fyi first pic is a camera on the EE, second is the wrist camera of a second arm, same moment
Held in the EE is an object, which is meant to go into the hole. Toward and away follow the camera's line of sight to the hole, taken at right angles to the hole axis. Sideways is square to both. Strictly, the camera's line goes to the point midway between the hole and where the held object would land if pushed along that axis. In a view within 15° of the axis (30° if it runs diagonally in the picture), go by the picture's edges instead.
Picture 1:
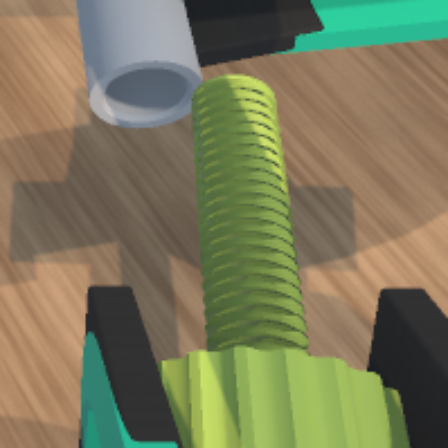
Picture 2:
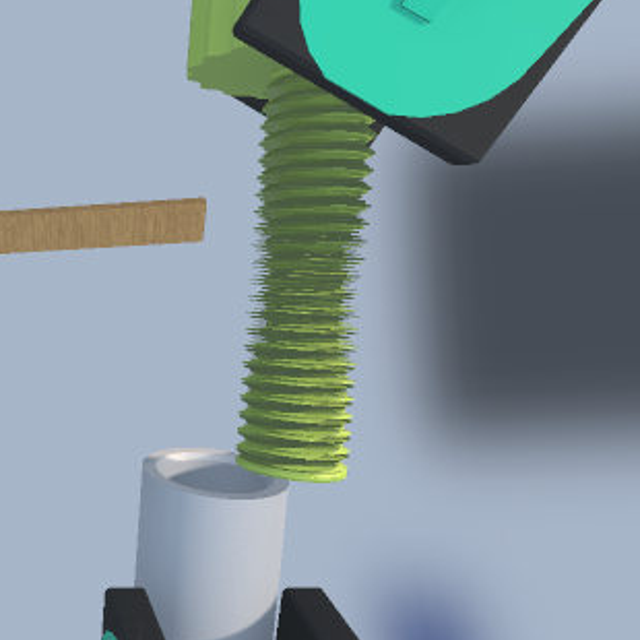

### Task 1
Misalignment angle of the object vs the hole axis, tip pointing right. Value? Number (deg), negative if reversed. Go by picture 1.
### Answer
7
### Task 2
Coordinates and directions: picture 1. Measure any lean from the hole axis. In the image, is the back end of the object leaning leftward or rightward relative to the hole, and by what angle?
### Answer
Leftward, 7°
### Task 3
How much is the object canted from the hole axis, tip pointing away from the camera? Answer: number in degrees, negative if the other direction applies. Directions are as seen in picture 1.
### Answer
4
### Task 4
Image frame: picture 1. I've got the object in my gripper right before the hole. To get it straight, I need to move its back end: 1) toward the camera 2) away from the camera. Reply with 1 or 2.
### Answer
2
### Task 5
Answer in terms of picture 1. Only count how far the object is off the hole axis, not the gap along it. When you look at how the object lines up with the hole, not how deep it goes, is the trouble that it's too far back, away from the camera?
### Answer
No
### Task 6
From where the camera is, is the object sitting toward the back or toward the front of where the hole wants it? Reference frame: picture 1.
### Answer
front
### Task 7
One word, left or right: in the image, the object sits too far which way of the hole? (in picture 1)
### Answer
right
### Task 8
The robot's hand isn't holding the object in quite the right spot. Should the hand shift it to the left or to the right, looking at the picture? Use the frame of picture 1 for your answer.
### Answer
It should shift it to the left.
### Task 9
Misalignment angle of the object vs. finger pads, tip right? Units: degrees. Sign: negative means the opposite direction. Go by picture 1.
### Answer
8
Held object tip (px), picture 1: (232, 98)
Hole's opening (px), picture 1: (146, 96)
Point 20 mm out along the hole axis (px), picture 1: (167, 209)
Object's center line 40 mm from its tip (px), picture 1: (258, 365)
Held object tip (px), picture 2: (289, 470)
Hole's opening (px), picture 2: (213, 471)
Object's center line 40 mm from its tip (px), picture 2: (318, 111)
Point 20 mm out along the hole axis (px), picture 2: (226, 317)
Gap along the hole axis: 4.9 mm
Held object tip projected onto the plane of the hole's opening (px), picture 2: (285, 511)
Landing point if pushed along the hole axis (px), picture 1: (225, 72)
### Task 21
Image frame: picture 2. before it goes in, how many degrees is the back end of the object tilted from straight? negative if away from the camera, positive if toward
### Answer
-8°
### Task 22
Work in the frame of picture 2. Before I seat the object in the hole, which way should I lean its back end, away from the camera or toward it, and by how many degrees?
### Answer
Toward the camera, by 8 degrees.
